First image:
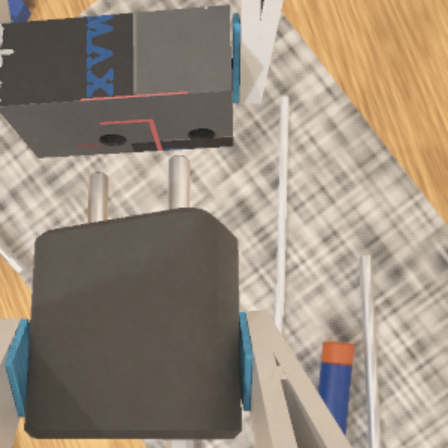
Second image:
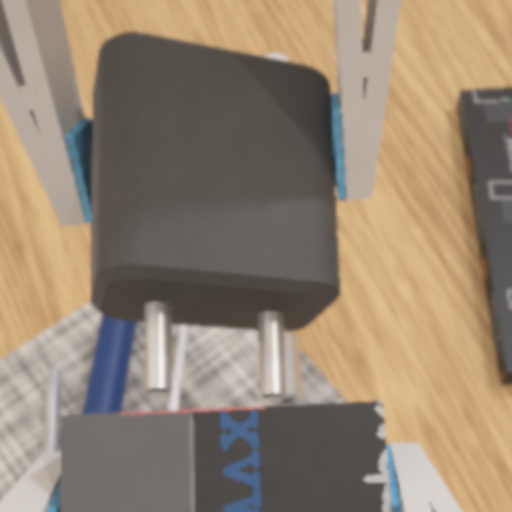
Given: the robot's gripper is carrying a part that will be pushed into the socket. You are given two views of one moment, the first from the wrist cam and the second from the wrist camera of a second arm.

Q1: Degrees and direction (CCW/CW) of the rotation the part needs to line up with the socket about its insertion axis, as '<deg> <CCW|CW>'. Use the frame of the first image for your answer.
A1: 18 CW
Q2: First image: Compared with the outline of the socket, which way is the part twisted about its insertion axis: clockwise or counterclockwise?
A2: It's twisted counterclockwise.
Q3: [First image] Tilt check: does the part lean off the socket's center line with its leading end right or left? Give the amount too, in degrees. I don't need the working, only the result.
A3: Right, 1°
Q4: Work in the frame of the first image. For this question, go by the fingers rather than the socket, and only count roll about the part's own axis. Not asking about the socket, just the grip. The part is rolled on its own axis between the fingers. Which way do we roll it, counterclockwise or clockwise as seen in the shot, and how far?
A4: Clockwise, 23°
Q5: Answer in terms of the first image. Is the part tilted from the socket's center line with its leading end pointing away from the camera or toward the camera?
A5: Away
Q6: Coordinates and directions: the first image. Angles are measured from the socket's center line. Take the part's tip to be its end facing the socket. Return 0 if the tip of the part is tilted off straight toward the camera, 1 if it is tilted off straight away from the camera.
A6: 1
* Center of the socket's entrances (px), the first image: (156,137)
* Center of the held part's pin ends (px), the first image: (137,167)
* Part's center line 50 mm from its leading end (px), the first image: (133,407)
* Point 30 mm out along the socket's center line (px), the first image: (158,275)
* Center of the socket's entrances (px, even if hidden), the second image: (193,438)
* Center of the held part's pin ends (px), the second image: (217,396)
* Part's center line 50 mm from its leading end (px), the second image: (212,115)
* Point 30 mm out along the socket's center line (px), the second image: (190,267)
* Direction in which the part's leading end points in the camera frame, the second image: [0.04, 0.98, -0.18]
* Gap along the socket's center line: 7 mm
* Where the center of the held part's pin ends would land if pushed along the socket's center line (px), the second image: (218,436)
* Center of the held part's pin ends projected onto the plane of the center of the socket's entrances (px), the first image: (137,137)
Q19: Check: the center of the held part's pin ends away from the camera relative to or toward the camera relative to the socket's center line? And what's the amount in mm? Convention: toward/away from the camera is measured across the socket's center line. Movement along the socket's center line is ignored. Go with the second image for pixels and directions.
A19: Toward, 1 mm
